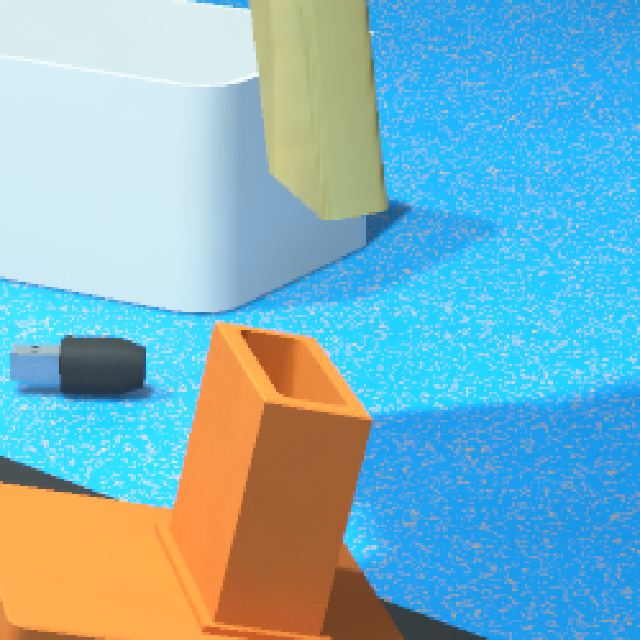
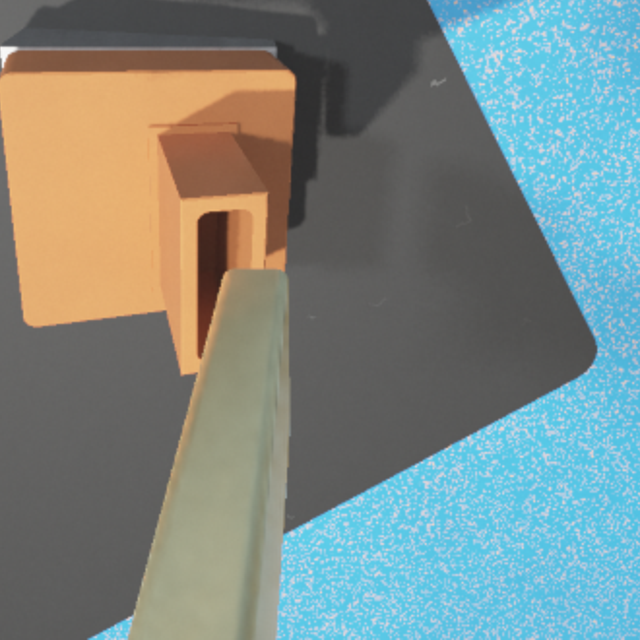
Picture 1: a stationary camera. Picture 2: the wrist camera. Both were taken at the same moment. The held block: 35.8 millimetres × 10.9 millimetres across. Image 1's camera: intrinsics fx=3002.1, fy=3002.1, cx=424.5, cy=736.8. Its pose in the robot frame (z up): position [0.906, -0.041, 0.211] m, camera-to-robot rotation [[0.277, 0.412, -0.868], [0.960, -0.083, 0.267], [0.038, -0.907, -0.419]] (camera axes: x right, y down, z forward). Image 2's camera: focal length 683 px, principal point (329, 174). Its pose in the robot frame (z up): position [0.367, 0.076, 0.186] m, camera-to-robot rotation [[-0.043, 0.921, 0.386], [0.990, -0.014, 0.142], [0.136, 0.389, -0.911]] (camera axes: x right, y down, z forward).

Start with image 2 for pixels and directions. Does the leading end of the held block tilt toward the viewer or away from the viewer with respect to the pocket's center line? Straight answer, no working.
Away
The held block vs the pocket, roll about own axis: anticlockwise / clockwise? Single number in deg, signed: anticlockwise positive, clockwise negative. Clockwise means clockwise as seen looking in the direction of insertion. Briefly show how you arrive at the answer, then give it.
Across its leading end, its midline runs from (226, 358) to (289, 358)
Matched to the pocket, that would run from (226, 356) to (289, 360)
So it's rolled about 3° anticlockwise
Answer: +3
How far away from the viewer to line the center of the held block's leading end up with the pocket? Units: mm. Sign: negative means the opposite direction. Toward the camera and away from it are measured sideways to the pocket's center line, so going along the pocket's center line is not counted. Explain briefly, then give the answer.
Image 2: leading end at (258, 358), pocket at (224, 287)
Image 1: leading end at (326, 189), pocket at (291, 367)
Let g be the gap along the axis, d the offset away from image 2's camera, and s the offset to the right in image 2
s ≈ 1.1 mm
In image 2 it looks 13.6 mm out along the axis: 0.56 g + 0.83 d - 0.01 s = 13.6
In image 1 it looks 29.1 mm out along the axis: 0.97 g - 0.21 d + 0.15 s = 29.1
Solving: g = 29.1 mm, d = -3.3 mm
Answer: +3.3
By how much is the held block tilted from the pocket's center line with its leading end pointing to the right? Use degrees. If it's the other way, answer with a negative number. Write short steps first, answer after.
Leading end at (258, 358)
30 mm back along its center line: (238, 498)
If it were straight, that would be at (312, 493)
The difference has a component of 71.0 px to the left
At about 7.63 px/mm, that's 71.0 / 7.63 = 9.3 mm
Its rear end leans asin(9.3 / 30) = 18° that way, so its leading end points to the right
Answer: +18
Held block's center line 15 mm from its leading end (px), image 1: (317, 98)
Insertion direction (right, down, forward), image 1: [-0.24, 0.90, 0.36]
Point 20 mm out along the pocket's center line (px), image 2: (245, 343)
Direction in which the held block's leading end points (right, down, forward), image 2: [-0.01, -0.37, 0.93]
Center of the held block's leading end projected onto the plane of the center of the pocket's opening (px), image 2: (223, 273)
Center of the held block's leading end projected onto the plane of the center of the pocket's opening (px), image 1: (286, 360)
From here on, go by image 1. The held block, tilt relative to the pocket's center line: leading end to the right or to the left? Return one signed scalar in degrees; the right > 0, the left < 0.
+19
